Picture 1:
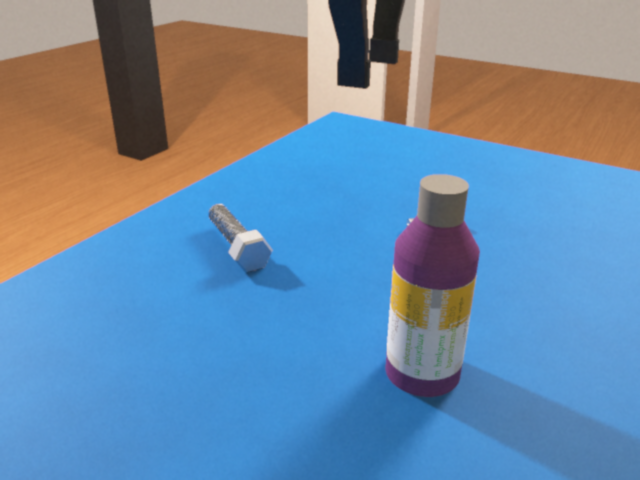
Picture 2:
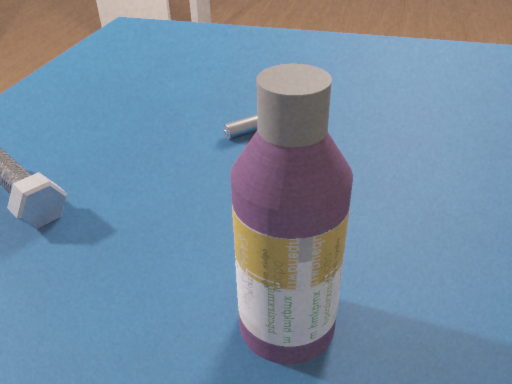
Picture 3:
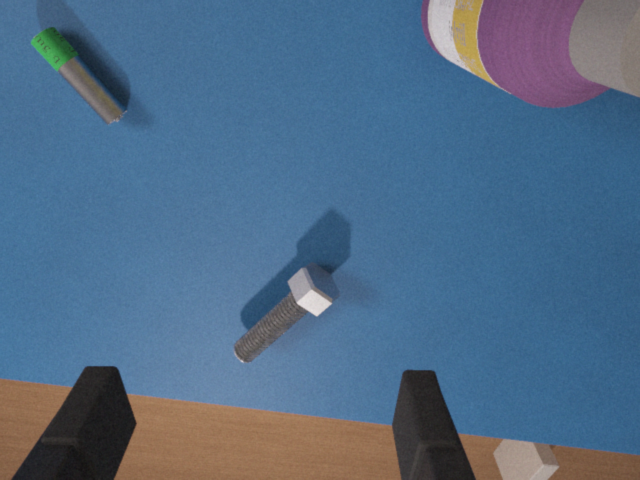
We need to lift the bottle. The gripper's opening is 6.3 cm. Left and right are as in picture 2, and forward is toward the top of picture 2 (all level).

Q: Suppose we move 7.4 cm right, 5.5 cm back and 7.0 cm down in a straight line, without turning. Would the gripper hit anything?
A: Yes.
